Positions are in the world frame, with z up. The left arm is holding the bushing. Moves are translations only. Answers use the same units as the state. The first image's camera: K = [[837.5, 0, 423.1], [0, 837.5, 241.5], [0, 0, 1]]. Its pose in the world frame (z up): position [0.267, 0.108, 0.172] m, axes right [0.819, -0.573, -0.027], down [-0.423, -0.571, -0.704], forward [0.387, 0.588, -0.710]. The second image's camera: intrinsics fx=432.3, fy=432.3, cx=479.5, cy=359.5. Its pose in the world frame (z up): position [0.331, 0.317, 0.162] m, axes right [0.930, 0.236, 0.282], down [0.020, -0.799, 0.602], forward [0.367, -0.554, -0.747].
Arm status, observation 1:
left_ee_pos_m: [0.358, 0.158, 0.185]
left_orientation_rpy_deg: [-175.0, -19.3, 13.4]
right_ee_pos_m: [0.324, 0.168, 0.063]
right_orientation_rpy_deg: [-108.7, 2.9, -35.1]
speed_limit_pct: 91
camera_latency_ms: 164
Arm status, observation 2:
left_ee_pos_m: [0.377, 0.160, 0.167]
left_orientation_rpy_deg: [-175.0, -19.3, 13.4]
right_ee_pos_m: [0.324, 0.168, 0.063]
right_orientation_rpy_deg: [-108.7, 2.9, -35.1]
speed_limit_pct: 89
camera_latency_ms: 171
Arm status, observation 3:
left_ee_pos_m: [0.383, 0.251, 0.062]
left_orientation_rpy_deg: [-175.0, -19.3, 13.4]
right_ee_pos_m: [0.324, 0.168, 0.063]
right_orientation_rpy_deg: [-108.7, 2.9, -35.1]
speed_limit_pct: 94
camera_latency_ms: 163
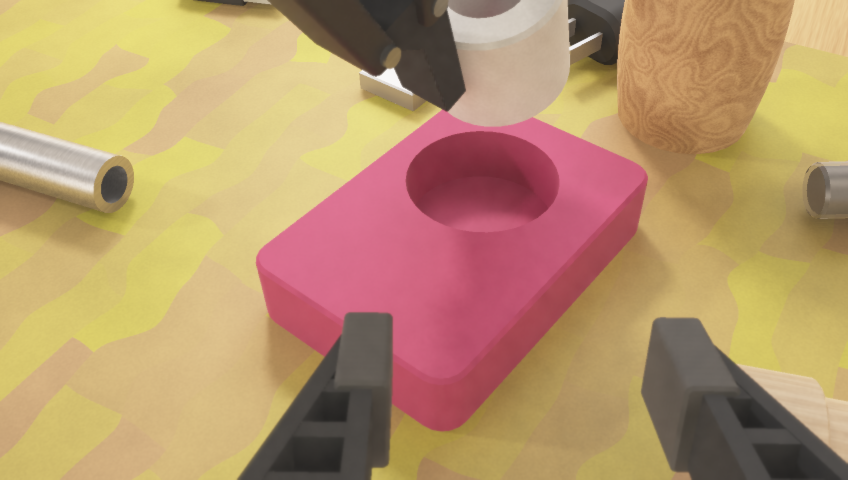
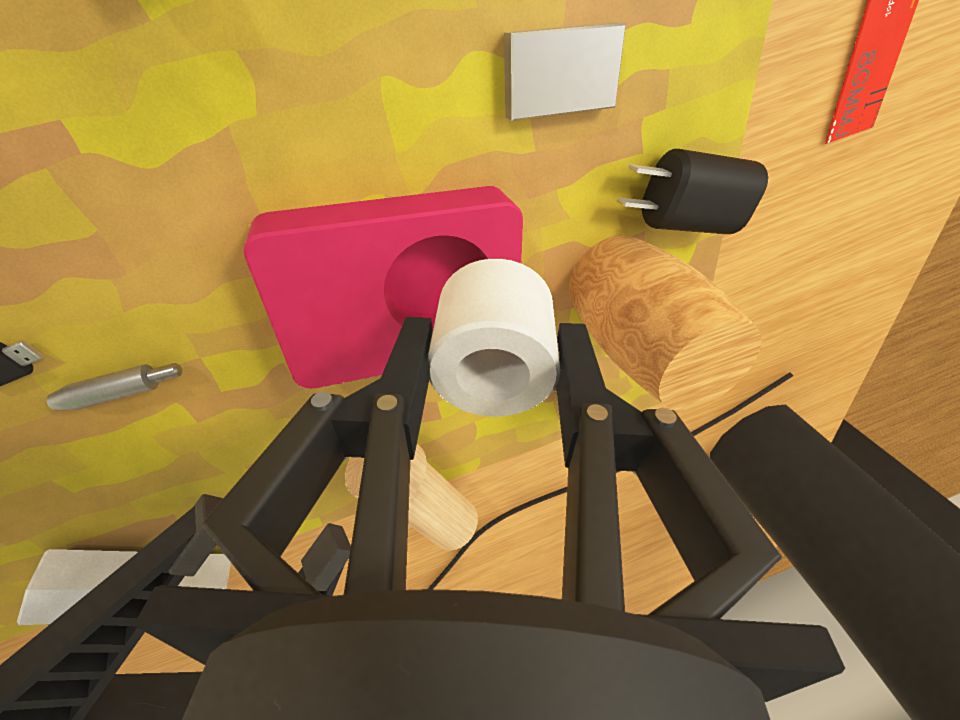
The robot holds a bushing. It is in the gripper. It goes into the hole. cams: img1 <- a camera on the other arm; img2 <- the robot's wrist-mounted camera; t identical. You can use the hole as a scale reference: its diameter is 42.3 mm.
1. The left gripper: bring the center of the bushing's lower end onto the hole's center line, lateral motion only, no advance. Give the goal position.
[0.372, 0.243, 0.062]
